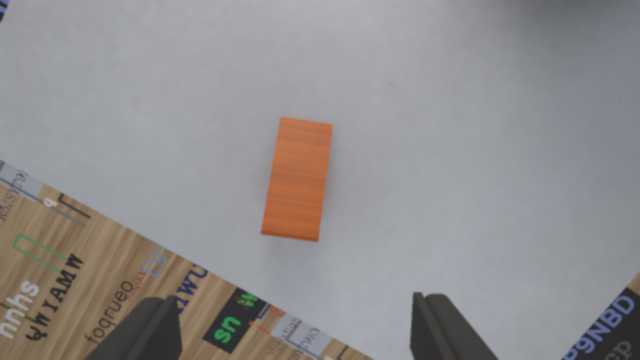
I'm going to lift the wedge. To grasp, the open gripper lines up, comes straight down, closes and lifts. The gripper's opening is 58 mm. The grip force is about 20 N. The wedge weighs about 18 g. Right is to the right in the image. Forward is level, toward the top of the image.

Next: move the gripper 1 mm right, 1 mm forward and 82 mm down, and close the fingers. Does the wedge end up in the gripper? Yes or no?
Yes

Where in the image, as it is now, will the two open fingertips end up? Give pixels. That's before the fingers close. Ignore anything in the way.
(242, 210) and (369, 209)

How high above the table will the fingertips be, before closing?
15 mm

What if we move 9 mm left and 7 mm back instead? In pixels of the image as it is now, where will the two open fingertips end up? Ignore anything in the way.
(148, 347) and (375, 344)

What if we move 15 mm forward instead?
(175, 269) and (414, 266)
